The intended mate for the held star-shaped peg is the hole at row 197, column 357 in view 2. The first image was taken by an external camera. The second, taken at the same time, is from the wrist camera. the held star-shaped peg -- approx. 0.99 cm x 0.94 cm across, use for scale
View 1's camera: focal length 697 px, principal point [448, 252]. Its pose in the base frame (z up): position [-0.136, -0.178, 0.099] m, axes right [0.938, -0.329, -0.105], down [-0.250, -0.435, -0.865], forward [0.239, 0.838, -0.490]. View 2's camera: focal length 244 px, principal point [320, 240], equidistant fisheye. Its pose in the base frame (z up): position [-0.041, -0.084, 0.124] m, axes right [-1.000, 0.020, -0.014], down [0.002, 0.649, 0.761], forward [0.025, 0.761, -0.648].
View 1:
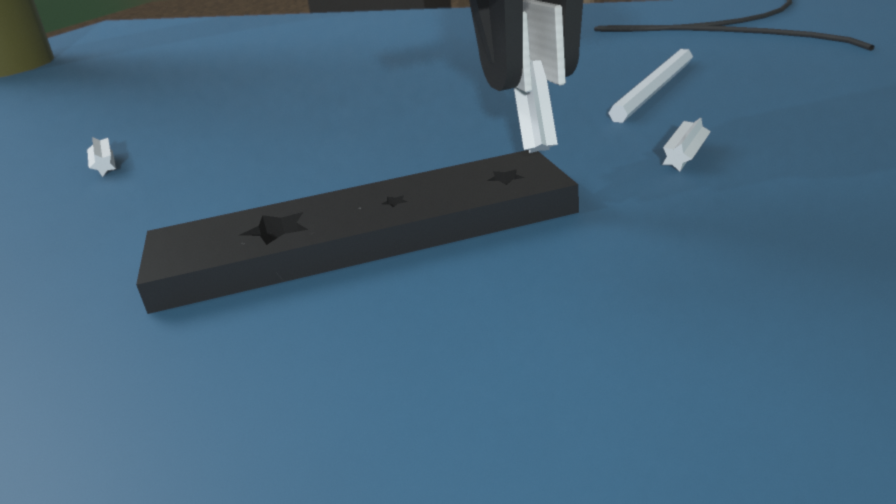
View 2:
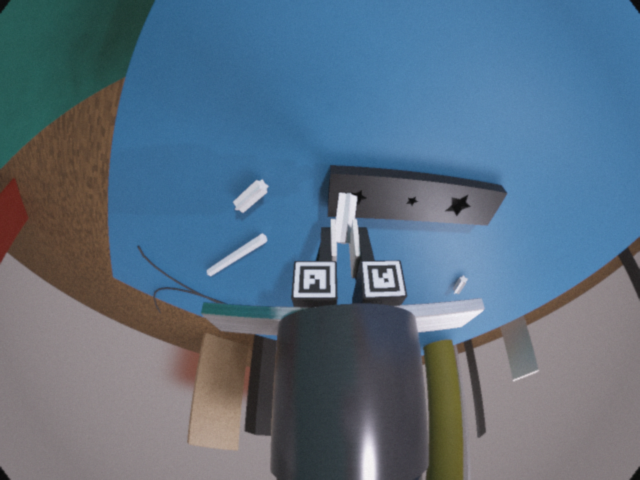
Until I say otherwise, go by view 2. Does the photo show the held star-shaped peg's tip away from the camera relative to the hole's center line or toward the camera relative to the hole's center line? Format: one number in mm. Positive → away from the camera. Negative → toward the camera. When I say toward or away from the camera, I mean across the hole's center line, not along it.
-11.9

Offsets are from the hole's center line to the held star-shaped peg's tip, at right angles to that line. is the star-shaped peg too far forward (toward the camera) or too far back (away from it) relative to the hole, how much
too far forward, 11.9 mm
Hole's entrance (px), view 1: [505, 176]
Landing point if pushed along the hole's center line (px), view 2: [345, 183]
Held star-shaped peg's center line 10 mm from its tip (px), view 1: [535, 115]
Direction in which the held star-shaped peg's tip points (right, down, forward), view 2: [0.14, -0.99, 0.10]
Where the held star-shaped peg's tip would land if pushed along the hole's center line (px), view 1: [541, 183]
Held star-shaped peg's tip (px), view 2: [347, 195]
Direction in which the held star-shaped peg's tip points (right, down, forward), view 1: [0.14, 0.98, -0.10]
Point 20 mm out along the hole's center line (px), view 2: [360, 220]
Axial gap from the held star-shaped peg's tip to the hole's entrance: 11.5 mm
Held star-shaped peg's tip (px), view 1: [540, 148]

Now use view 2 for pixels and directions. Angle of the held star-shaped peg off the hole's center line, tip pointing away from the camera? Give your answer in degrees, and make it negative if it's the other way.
-33

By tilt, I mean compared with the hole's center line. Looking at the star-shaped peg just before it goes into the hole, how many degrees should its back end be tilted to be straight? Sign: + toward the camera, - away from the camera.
+33°
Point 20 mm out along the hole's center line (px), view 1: [501, 115]

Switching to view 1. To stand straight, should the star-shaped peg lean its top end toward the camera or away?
toward

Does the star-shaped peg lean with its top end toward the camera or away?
away

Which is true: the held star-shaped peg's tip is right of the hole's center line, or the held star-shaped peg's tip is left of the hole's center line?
Right

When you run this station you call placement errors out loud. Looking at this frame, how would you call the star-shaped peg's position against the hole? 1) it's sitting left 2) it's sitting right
2
